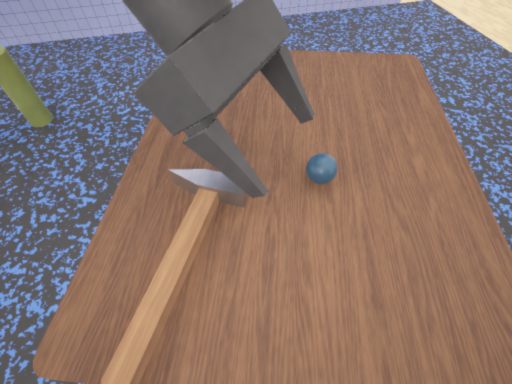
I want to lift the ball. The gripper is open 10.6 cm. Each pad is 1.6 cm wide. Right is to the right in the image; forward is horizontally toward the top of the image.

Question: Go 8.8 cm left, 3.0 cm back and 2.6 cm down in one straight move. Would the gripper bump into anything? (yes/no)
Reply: yes
